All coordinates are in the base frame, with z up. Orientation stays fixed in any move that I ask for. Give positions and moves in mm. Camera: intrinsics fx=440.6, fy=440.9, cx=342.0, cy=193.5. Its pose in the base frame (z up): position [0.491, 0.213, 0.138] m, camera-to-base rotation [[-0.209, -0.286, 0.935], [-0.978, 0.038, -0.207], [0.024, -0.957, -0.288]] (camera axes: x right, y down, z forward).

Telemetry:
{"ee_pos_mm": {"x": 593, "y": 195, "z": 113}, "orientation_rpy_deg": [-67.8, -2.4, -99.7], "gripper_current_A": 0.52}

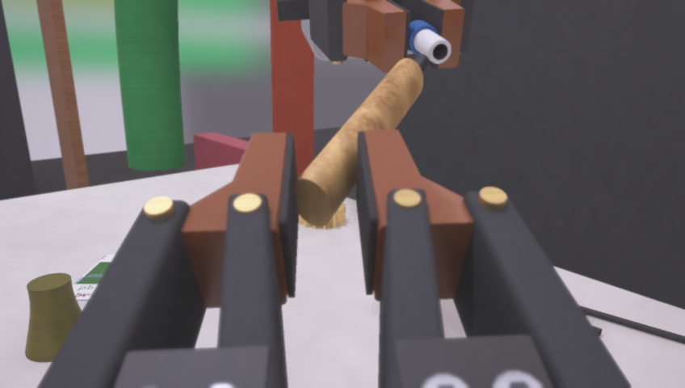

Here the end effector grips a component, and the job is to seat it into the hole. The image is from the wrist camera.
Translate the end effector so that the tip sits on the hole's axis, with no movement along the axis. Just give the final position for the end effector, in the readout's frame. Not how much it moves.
{"x": 592, "y": 189, "z": 116}
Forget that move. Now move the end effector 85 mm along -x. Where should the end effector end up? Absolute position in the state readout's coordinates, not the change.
{"x": 508, "y": 195, "z": 113}
